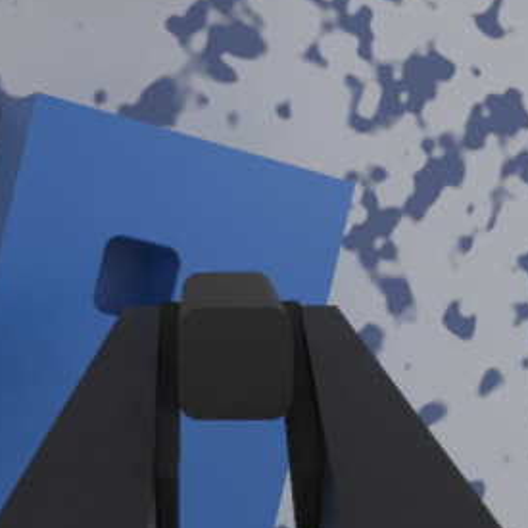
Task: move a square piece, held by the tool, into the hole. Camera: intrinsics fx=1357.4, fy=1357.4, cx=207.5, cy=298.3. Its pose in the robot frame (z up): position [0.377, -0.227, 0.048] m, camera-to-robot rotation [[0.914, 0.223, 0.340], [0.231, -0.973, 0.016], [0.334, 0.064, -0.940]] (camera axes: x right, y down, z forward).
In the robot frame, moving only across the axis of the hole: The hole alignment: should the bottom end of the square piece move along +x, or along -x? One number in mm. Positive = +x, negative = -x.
-2.7
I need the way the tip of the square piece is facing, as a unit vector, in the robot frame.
[0.31, 0.13, -0.94]
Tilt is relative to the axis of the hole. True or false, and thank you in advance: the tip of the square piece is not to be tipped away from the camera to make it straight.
True
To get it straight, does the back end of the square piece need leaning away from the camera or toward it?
Away from the camera
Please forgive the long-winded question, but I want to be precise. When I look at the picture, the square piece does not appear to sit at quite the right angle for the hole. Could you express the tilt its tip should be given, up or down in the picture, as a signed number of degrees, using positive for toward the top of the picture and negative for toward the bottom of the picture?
-7°
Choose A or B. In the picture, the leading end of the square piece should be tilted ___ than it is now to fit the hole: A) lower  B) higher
A
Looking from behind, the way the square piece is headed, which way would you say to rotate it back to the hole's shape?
Clockwise.
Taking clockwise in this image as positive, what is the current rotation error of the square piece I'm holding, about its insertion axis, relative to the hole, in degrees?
-15°
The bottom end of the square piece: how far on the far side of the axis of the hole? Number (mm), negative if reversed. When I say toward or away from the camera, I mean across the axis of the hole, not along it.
+2.6
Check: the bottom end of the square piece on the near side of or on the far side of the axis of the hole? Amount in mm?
2.6 mm to the far side
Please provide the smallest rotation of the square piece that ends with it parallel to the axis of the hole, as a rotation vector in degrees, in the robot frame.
[-7, 18, 0]
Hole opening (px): [137, 280]
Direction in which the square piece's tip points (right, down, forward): [-0.01, -0.12, 0.99]
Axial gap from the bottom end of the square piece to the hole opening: 32.0 mm
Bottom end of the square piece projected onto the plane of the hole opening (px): [150, 300]
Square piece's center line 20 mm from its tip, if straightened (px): [291, 331]
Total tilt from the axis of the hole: 19 deg
